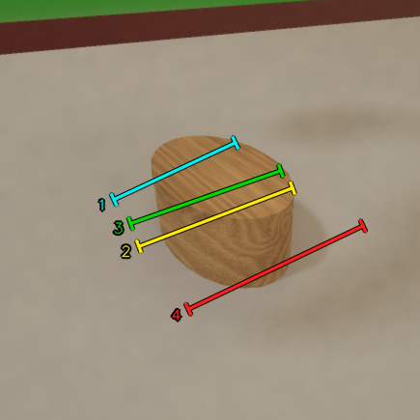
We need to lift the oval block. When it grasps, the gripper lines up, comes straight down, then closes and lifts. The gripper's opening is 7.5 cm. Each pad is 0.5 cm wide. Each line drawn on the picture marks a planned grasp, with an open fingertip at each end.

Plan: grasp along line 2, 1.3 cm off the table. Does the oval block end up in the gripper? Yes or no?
Yes
